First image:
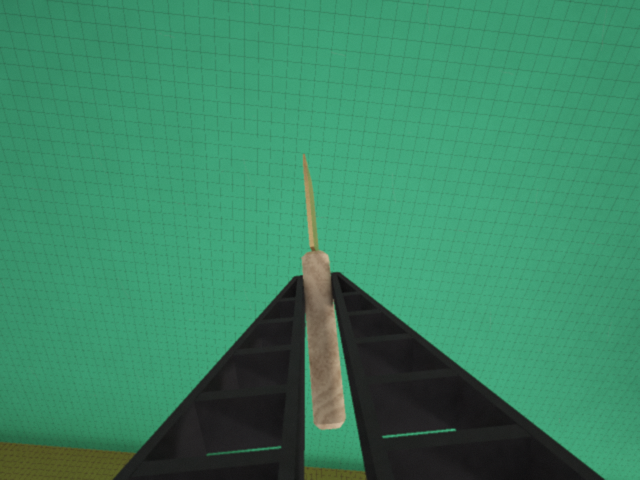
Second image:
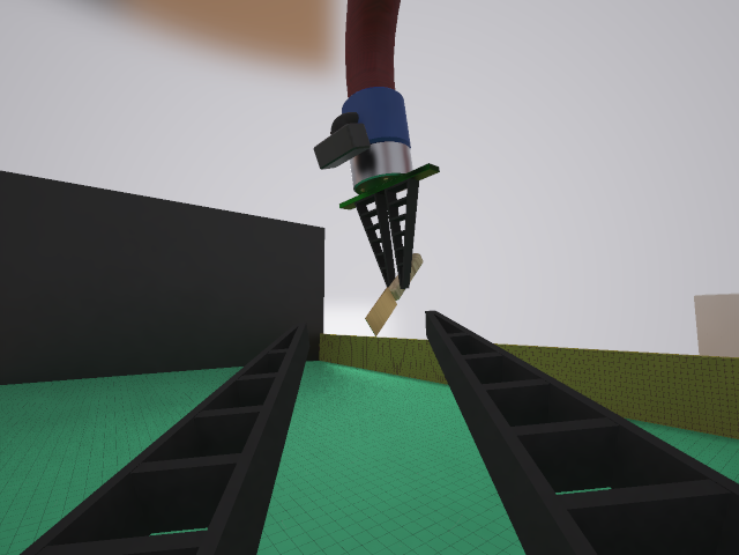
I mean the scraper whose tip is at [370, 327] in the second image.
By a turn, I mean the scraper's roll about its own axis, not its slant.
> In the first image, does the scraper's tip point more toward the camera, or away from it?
Away
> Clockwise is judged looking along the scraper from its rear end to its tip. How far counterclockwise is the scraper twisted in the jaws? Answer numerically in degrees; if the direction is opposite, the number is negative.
5
